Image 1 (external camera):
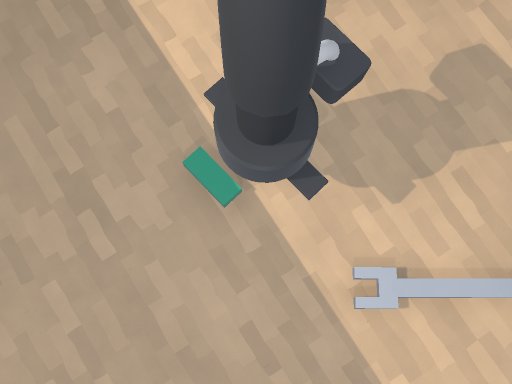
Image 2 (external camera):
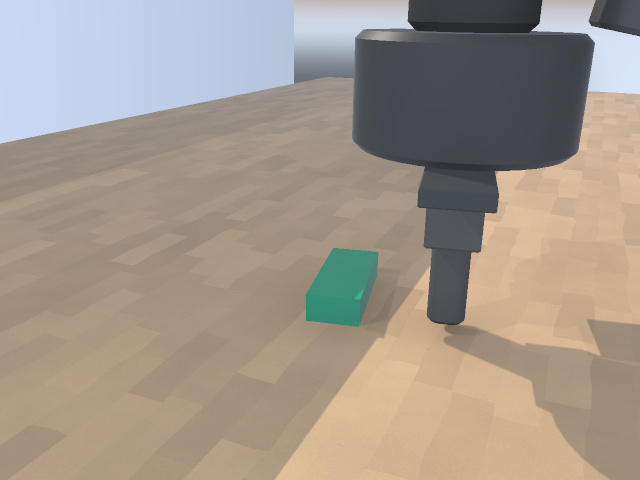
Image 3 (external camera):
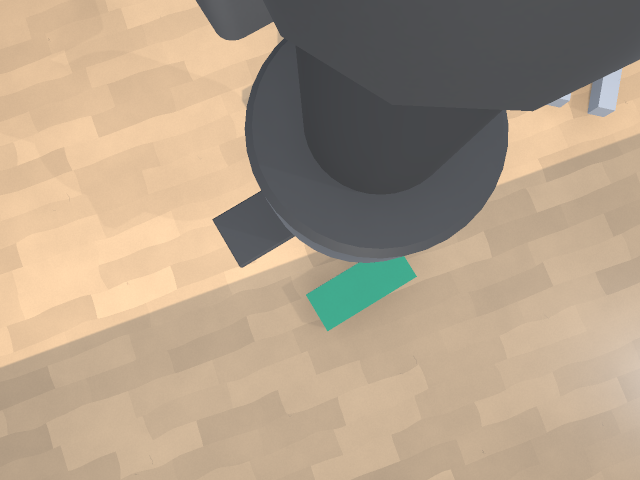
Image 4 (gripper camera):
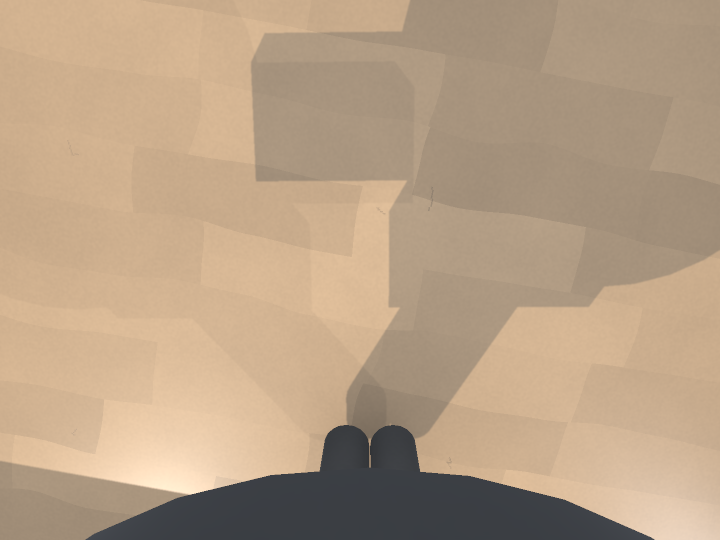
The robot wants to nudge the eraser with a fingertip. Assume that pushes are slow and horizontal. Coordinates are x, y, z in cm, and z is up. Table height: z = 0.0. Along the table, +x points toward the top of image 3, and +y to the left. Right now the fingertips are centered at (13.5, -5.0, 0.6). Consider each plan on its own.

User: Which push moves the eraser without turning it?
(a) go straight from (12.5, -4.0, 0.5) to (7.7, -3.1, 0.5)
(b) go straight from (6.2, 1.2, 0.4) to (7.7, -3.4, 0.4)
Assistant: (b)

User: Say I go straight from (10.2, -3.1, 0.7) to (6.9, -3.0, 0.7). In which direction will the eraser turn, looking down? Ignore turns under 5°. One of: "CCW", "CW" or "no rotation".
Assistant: CCW

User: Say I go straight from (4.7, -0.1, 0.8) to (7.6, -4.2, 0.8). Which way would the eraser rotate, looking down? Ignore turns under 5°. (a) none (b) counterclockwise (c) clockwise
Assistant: a

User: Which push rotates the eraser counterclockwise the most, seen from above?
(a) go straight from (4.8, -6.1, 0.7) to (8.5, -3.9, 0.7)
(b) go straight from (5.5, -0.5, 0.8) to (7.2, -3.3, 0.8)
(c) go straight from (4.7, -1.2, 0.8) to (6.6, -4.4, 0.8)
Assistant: (c)

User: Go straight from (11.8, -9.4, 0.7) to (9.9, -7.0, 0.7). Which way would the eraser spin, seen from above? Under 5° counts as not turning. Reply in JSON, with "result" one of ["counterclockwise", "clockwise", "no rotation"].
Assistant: {"result": "no rotation"}

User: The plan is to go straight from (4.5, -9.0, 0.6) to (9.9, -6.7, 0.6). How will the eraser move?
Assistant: It slides, and turns counterclockwise by about 40° (seen from above).
